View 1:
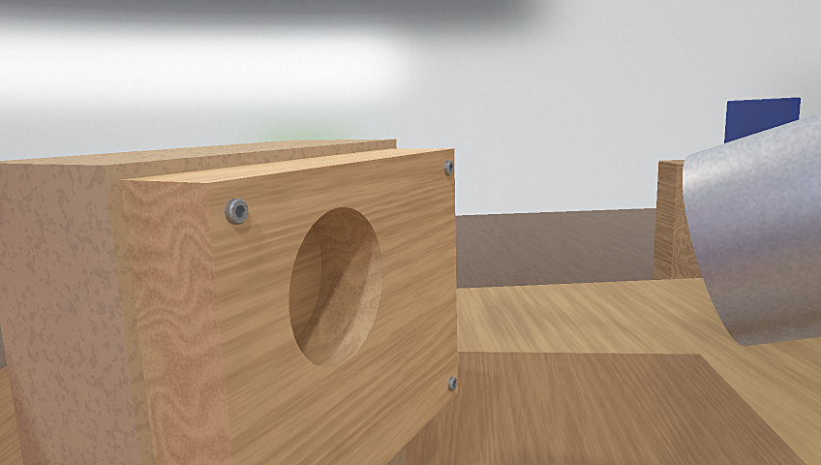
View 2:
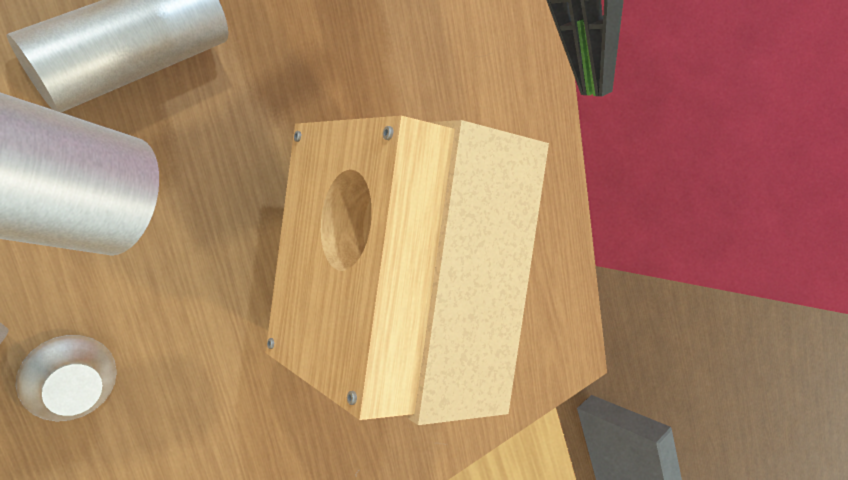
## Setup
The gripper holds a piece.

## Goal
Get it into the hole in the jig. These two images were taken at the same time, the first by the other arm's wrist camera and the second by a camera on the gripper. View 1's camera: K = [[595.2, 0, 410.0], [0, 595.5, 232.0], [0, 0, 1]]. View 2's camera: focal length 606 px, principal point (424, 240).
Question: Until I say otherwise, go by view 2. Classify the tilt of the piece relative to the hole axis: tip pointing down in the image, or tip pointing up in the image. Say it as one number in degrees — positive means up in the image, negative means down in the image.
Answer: -7
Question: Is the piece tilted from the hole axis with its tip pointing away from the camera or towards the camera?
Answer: away
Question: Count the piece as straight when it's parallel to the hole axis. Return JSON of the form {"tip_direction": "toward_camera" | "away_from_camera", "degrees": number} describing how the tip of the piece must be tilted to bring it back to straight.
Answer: {"tip_direction": "toward_camera", "degrees": 20}
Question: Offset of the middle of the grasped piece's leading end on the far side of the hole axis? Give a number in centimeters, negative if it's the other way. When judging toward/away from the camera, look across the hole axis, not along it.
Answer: -1.5
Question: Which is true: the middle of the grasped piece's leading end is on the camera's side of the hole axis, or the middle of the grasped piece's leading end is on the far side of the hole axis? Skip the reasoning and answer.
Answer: camera's side
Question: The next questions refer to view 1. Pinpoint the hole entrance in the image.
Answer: (341, 287)
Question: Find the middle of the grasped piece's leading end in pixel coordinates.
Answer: (720, 247)
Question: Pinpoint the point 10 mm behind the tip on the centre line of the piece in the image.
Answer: (791, 231)
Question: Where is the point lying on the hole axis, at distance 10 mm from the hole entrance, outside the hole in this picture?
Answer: (379, 292)
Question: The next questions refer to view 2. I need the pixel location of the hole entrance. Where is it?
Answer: (344, 220)
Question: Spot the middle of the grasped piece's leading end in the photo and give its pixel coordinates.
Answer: (121, 195)
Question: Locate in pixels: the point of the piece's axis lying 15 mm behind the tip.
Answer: (62, 181)
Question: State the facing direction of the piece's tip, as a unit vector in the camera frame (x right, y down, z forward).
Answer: [0.52, 0.16, 0.84]
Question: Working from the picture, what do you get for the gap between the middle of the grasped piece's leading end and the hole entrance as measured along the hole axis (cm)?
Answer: 7.5
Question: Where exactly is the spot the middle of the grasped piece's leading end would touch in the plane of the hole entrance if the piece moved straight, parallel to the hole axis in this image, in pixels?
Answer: (366, 224)
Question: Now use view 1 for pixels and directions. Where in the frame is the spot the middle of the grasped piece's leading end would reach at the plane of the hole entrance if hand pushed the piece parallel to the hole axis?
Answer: (337, 221)
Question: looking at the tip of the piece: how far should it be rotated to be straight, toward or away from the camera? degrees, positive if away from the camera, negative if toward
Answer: -13°
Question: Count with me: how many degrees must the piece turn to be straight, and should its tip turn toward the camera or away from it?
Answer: 13 degrees, toward the camera.
